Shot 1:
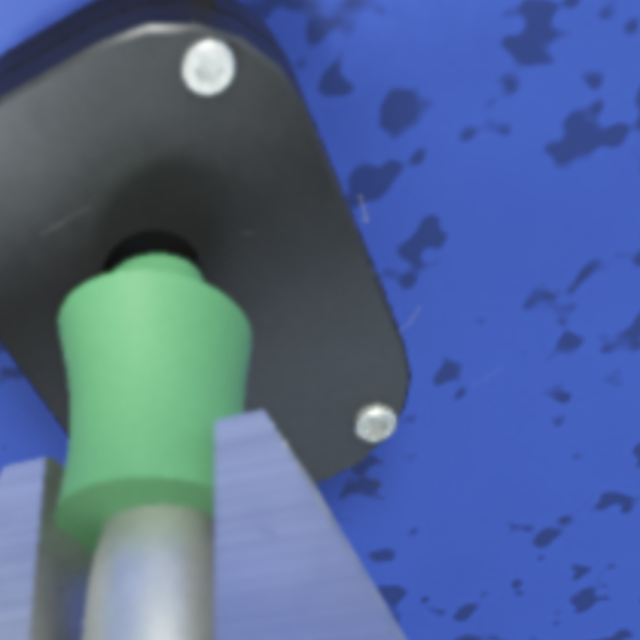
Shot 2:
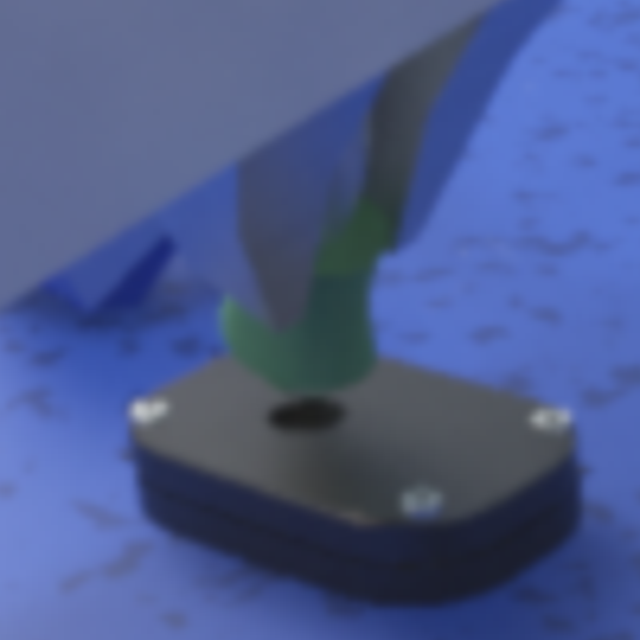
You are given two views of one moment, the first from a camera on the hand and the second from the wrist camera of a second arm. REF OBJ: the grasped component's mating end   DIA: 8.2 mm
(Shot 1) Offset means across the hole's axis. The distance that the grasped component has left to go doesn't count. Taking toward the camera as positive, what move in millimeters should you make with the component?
-2.2 mm
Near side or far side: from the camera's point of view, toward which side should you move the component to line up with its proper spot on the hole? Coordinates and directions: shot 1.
Far side
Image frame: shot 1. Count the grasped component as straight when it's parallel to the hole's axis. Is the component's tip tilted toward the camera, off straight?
Yes.
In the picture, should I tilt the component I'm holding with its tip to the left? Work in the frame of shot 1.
Yes
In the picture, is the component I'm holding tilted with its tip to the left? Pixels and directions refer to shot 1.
No
